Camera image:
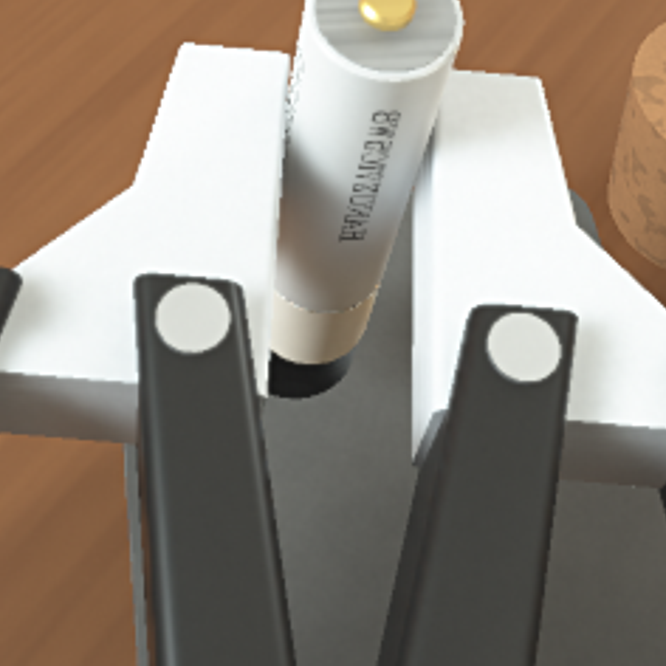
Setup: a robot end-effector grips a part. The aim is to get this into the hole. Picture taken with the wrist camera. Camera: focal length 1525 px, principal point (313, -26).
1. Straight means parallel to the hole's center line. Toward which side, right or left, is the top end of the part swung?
right

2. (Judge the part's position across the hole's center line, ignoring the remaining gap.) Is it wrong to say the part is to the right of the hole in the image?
No

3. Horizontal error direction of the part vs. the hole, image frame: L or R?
R

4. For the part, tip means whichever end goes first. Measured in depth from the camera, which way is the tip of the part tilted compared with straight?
Away from the camera

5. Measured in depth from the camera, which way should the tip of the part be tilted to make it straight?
Toward the camera

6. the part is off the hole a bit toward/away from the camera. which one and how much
toward, 2 mm

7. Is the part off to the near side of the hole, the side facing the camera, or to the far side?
near

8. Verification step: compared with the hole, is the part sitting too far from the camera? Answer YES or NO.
NO
